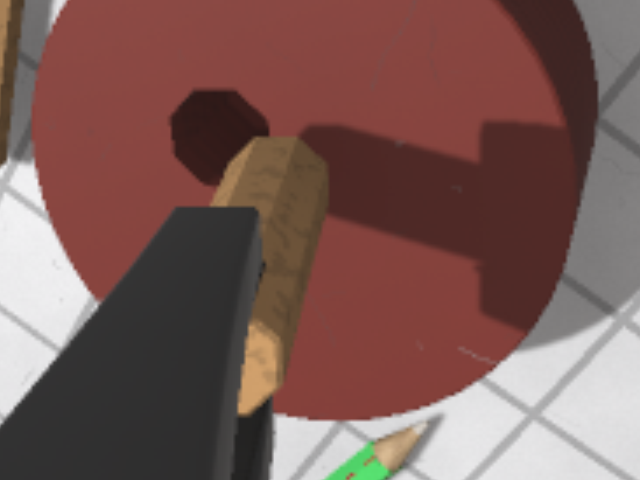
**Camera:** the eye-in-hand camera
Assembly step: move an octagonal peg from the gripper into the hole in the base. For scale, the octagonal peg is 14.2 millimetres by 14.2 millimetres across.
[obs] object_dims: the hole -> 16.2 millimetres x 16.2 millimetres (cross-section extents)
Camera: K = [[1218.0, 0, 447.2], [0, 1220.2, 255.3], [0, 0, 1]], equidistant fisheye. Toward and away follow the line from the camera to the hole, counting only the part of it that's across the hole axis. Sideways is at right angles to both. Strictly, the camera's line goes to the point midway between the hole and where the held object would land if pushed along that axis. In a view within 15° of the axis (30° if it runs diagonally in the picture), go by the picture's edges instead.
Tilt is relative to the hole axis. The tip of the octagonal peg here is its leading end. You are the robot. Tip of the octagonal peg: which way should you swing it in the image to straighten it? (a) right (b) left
a
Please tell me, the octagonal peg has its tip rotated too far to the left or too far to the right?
Too far to the left.
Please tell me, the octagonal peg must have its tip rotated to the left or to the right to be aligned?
To the right.
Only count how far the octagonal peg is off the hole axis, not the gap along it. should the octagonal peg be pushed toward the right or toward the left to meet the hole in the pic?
toward the left
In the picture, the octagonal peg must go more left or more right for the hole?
More left
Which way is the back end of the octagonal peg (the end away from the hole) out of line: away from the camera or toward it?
Toward it
